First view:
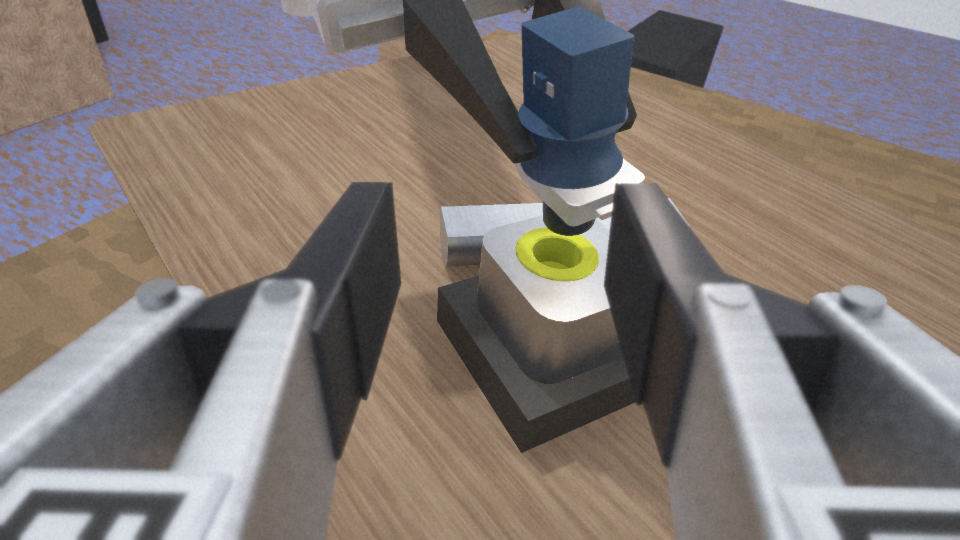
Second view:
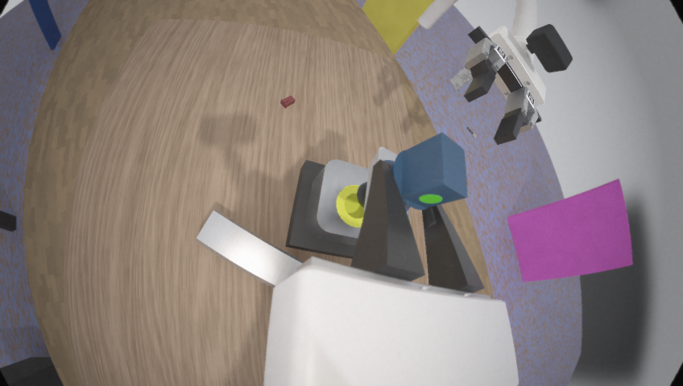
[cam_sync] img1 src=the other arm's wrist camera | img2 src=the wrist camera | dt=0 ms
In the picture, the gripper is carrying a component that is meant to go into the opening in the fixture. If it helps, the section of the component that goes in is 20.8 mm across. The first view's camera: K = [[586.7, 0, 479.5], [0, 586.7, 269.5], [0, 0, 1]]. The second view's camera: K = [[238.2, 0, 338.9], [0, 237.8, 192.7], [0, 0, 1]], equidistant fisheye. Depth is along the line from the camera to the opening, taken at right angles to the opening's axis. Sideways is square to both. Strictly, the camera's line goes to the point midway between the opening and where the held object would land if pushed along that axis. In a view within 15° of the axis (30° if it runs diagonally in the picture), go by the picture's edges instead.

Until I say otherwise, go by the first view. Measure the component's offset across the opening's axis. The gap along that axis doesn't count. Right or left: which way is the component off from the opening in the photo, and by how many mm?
Right, 1.9 mm
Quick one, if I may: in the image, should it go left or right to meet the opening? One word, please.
left
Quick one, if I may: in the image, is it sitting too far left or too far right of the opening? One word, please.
right
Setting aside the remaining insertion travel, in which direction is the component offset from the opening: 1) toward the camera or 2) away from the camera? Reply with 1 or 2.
1
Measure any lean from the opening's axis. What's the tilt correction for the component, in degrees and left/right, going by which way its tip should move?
7.7° left
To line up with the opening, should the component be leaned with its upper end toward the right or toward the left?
Its upper end should be leaned toward the right.
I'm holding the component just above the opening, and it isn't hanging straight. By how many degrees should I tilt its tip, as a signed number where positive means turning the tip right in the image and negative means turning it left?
-7.7°
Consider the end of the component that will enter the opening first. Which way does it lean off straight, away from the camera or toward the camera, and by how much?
Away from the camera, 5.2°
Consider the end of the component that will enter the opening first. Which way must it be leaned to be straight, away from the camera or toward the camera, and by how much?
Toward the camera, 5.2°
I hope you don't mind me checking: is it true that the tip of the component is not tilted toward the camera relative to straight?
Yes
